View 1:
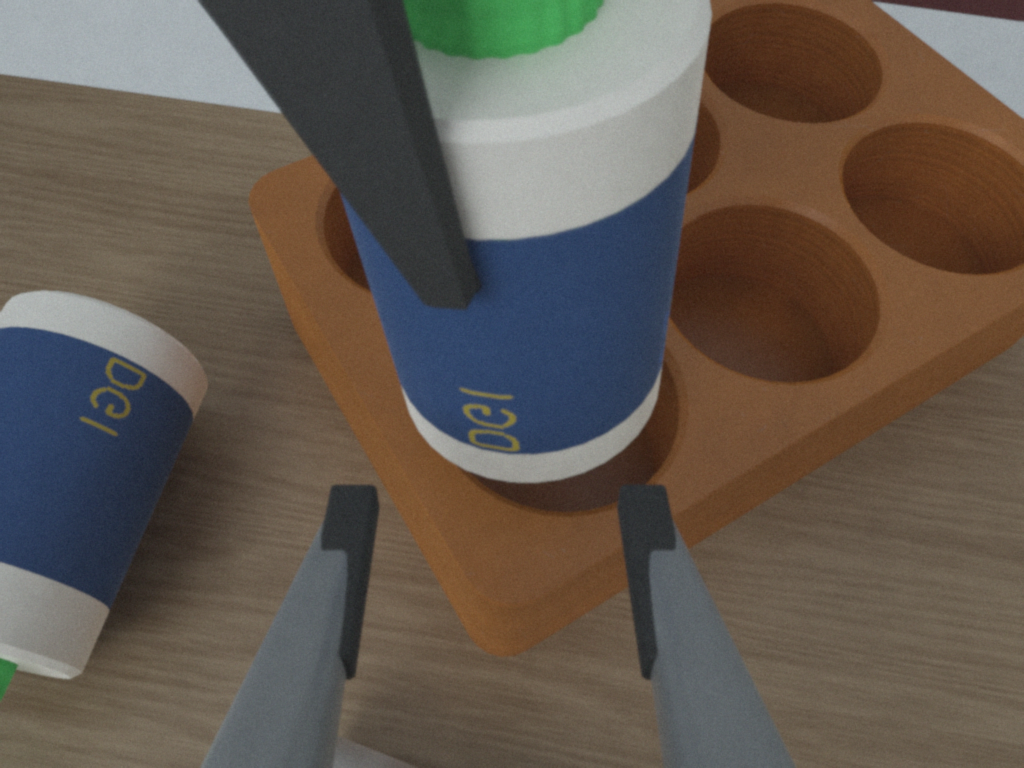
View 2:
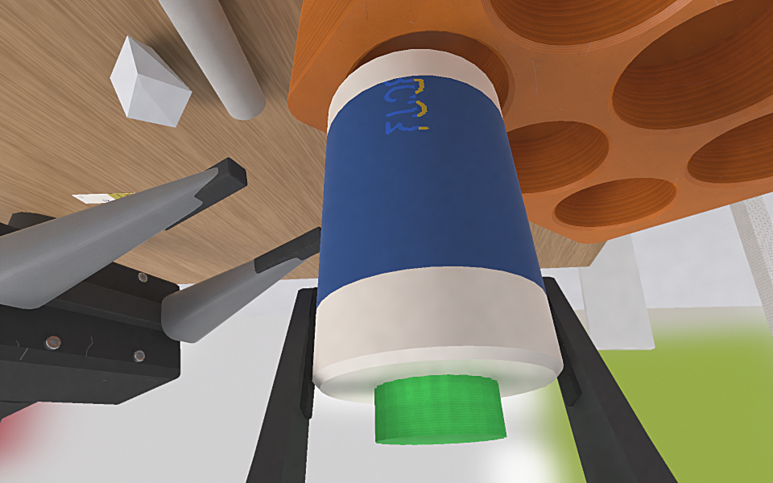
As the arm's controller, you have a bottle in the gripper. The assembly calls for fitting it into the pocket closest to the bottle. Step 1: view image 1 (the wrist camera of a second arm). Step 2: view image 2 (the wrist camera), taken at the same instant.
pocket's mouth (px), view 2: [426, 103]
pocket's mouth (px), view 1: [560, 395]
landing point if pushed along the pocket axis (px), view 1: [527, 404]
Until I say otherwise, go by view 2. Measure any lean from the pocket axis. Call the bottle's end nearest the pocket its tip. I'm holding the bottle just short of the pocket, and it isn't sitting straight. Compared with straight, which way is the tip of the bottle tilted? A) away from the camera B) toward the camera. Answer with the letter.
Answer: A
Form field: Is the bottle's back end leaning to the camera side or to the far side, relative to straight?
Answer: The back end leans 8° to the camera side.
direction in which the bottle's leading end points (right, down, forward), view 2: [-0.03, -0.86, 0.50]
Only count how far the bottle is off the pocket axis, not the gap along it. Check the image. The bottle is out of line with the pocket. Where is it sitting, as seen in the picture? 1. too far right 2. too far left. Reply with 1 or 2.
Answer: 2
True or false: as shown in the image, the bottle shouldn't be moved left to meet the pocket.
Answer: True
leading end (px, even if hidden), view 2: [412, 122]
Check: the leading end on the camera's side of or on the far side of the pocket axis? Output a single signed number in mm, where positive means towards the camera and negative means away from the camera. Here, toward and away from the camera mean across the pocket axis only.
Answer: 7.4
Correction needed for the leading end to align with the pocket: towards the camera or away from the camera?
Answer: away
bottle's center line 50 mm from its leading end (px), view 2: [422, 237]
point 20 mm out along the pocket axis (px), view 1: [567, 355]
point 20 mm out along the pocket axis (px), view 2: [427, 144]
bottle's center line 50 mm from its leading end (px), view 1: [518, 223]
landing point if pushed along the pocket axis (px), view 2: [412, 90]
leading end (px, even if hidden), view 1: [530, 375]
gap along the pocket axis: 15.1 mm
